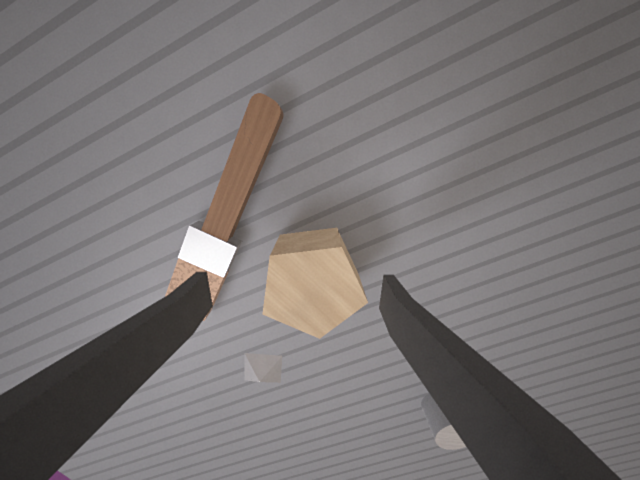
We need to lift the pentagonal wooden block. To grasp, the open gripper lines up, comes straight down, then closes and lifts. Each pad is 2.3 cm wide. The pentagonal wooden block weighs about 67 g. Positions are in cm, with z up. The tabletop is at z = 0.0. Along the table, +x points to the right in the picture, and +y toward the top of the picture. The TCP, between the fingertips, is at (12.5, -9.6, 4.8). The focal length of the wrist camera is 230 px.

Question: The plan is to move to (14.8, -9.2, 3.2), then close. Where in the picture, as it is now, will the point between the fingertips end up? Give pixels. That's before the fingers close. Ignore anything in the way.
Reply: (333, 271)

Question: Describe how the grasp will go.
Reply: It's held firmly, and lifts cleanly.

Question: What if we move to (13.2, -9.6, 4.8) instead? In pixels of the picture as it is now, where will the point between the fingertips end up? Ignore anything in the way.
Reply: (308, 290)

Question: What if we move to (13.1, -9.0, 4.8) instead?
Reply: (305, 282)

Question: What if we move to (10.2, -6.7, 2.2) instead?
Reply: (260, 228)
